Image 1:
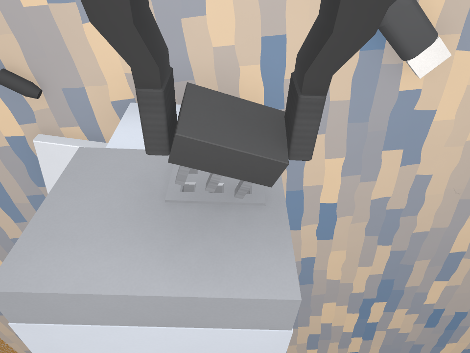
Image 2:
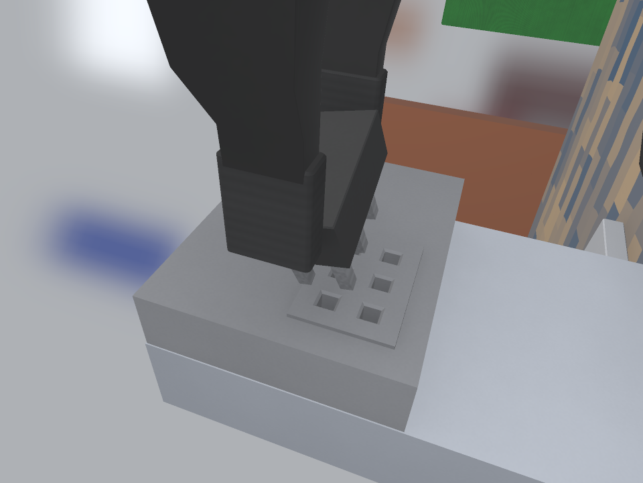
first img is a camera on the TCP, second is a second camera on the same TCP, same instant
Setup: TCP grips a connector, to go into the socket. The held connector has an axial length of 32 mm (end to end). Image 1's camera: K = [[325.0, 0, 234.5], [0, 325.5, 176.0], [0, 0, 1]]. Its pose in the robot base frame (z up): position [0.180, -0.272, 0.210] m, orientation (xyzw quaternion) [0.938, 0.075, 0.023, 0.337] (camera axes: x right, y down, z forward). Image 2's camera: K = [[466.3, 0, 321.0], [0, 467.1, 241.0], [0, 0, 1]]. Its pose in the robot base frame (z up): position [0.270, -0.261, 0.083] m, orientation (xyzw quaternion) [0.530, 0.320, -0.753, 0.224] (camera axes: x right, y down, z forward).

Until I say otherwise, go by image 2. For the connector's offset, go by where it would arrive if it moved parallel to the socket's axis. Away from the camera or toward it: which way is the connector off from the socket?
away
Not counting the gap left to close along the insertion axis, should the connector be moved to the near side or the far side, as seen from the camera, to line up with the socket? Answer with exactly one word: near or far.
near
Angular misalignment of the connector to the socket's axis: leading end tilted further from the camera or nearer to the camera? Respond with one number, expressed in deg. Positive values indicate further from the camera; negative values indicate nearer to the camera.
14
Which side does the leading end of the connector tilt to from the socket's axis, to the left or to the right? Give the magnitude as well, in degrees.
17° right
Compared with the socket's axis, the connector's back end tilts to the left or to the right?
Left
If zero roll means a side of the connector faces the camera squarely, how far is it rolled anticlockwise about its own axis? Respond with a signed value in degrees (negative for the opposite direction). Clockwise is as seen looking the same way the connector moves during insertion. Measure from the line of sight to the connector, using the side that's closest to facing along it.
-34
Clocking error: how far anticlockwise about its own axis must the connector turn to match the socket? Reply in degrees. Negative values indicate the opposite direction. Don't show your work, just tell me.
0
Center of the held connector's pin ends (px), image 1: [211, 175]
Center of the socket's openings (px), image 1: [217, 178]
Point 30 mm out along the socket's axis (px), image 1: [217, 118]
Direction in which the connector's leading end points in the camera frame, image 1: [-0.32, 0.56, 0.76]
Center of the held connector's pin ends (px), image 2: [340, 245]
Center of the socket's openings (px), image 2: [361, 277]
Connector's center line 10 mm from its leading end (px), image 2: [331, 222]
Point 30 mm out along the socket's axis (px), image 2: [373, 188]
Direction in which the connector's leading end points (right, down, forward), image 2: [0.27, 0.61, 0.75]
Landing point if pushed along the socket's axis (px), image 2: [338, 266]
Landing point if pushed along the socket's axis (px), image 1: [211, 190]
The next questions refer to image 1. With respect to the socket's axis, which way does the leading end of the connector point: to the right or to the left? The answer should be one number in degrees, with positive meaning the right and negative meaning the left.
-16
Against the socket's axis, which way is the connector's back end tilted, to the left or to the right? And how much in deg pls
16° right
